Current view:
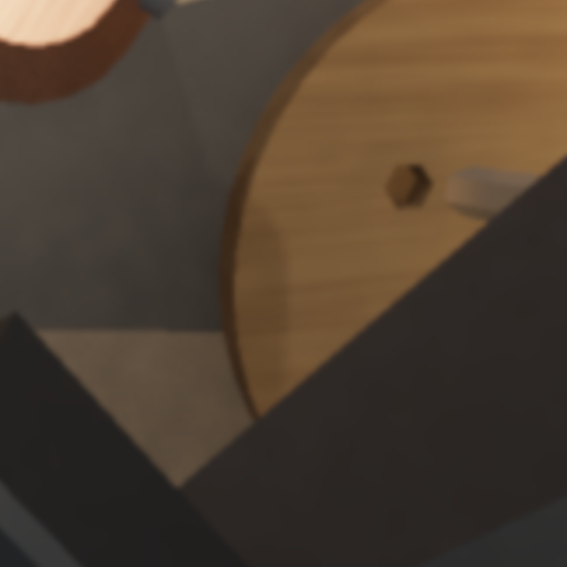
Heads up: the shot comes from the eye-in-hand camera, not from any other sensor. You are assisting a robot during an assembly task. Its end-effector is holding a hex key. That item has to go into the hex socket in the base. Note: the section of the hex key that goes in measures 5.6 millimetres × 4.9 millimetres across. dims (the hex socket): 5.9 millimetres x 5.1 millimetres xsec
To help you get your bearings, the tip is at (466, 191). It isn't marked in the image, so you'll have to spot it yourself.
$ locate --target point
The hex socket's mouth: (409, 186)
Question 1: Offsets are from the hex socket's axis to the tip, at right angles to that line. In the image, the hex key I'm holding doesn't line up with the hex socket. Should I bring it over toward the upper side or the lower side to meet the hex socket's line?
lower
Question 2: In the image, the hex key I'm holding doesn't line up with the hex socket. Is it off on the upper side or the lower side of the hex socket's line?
upper
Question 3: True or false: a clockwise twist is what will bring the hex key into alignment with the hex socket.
True
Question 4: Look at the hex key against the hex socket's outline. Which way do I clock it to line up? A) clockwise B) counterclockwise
A
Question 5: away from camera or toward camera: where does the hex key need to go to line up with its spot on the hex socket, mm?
toward camera, 3 mm
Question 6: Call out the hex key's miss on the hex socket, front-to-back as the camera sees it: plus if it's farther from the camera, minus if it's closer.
+3 mm
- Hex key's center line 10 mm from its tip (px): (498, 196)
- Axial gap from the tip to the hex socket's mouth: 0.012 m
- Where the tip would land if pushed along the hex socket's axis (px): (433, 180)
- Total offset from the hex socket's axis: 0.003 m
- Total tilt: 3°
